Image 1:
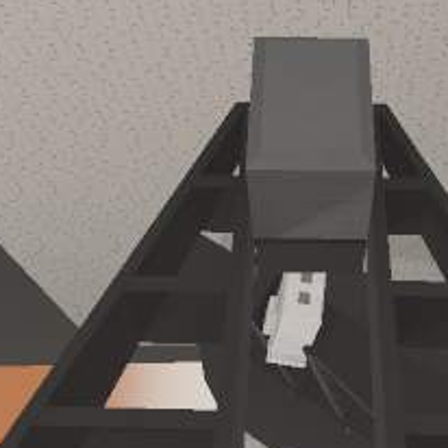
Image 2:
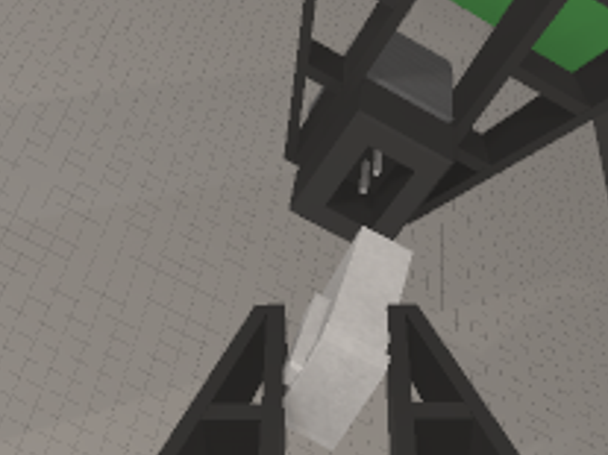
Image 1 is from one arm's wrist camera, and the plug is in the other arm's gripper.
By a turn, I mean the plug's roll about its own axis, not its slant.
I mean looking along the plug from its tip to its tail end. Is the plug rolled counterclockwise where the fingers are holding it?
Yes
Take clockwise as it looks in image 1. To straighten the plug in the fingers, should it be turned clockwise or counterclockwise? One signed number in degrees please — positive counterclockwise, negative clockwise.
-25.8
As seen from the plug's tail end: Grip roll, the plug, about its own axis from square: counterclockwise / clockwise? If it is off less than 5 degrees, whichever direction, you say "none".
Clockwise
